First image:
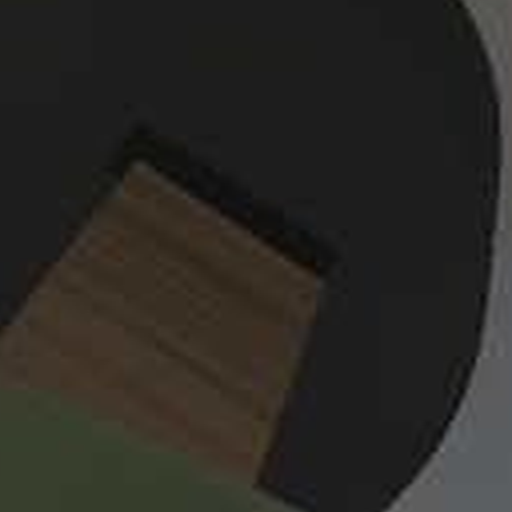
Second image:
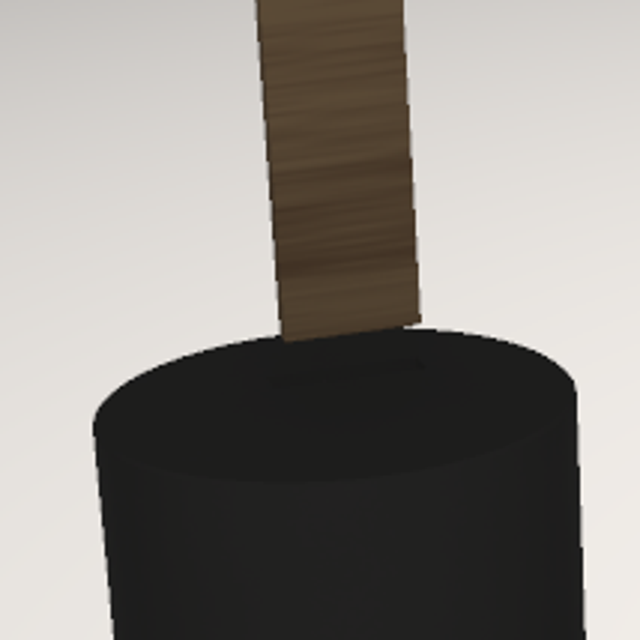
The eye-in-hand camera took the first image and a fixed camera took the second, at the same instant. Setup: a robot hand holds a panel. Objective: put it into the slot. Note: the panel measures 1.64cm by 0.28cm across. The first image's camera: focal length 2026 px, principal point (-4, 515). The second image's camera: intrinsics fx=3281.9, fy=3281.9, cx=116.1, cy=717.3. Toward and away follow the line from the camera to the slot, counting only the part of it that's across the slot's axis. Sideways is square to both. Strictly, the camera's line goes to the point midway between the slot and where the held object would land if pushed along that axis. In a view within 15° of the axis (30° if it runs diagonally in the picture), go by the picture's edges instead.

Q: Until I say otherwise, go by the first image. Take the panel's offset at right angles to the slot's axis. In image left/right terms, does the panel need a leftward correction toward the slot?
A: Yes
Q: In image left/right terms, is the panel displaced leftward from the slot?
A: No
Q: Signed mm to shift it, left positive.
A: 0.8 mm
